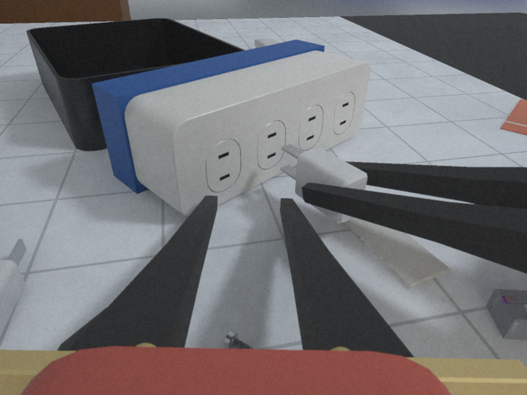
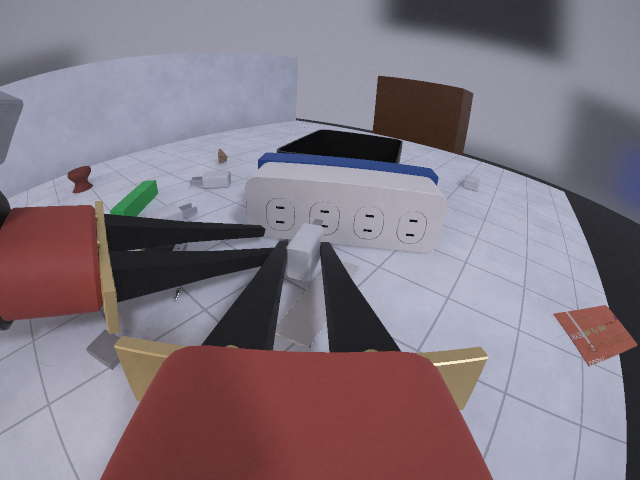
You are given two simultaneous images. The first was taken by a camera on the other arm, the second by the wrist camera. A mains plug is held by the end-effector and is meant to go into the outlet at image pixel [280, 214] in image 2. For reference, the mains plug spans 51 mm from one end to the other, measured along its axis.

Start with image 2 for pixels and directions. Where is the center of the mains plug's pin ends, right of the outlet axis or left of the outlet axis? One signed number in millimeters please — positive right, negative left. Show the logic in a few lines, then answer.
Tip at x=318, y=227, outlet at x=280, y=214
Gap along the axis ≈ 12.7 mm
Pushed straight in, it lands at x=320, y=220
Its miss has a component of 39.7 px right
Scale that way ≈ 1.27 px/mm
Offset = 39.7 / 1.27 = 31.3 mm
Final answer: +31.3
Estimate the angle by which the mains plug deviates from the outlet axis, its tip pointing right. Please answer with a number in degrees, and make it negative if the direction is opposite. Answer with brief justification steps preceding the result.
Tip at x=318, y=227
50 mm back along its center line: x=297, y=264
If it were straight, that would be at x=310, y=266
The difference has a component of 12.2 px left
At about 1.66 px/mm, that's 12.2 / 1.66 = 7.3 mm
Its tail end leans asin(7.3 / 50) = 8° that way, so its tip points right
Final answer: +8
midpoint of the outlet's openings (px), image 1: x=224, y=166
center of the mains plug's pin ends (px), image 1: x=284, y=156
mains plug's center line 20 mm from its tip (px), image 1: x=309, y=172
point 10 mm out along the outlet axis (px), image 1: x=237, y=173
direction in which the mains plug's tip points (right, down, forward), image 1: [-0.59, -0.46, 0.67]
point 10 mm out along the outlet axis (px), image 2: x=277, y=220
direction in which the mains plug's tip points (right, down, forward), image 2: [0.26, -0.49, 0.83]
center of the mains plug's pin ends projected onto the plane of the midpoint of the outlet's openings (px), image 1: x=268, y=149
